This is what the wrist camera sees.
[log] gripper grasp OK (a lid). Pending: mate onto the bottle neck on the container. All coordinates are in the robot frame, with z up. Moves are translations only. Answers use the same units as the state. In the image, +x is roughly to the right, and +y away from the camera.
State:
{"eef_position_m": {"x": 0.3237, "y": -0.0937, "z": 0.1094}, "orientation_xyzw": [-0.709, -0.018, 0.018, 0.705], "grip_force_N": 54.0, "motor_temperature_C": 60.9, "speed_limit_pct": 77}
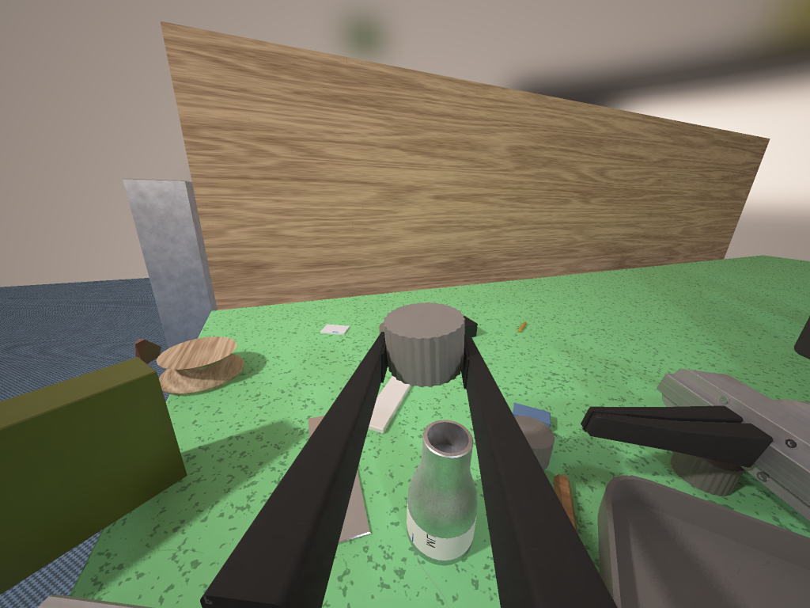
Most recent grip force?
54.0 N
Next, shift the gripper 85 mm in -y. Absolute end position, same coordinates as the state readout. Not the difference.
{"x": 0.3237, "y": -0.1787, "z": 0.1094}
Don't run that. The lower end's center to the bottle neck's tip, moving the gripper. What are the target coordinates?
{"x": 0.3360, "y": -0.0871, "z": 0.0662}
